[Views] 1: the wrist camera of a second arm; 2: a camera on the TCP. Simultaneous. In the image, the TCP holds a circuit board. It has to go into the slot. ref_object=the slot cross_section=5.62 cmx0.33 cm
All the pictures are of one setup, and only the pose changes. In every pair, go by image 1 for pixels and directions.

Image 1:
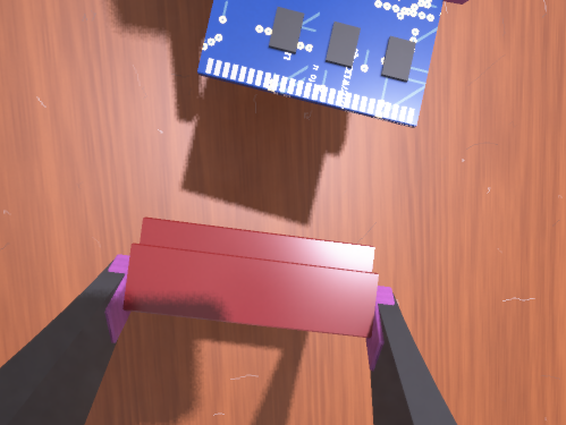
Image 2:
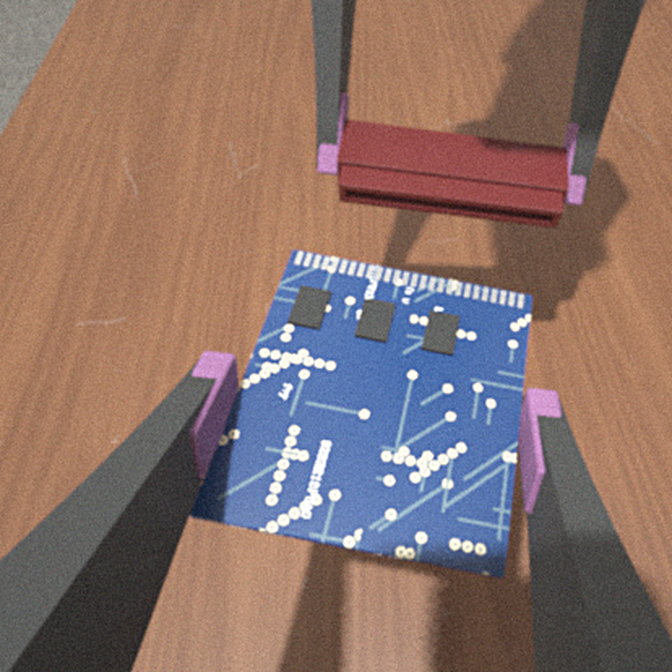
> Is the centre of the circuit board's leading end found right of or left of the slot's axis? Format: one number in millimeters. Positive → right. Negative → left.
7.8
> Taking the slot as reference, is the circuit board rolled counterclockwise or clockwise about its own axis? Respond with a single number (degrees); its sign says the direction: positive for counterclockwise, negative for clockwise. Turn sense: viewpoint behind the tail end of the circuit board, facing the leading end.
0
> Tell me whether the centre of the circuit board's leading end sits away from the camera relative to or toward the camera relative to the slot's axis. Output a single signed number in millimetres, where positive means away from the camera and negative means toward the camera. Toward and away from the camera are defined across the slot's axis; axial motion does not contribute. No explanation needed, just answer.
-10.7
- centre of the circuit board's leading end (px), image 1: [308, 101]

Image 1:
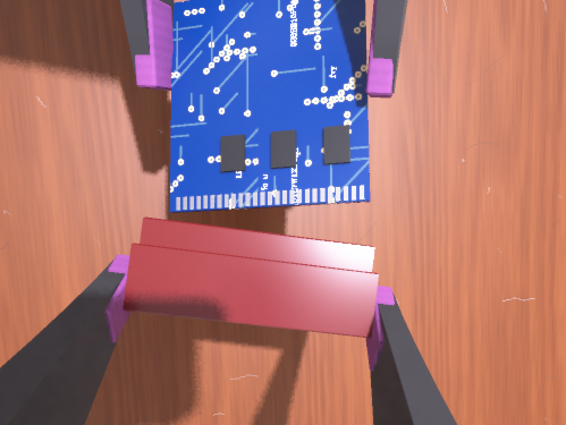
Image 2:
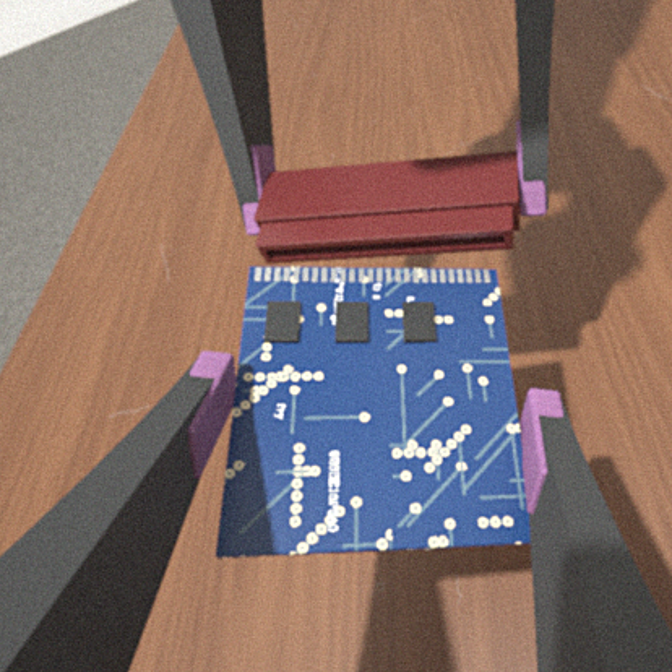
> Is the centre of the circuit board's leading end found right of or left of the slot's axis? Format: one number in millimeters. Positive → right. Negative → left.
0.4
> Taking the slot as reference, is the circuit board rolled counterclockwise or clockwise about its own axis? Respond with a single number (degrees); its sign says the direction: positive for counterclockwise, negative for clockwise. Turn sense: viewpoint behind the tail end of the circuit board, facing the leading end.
-15
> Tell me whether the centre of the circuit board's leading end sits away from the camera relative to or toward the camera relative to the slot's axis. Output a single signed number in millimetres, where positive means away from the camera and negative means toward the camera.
-0.6
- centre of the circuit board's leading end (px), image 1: [266, 207]
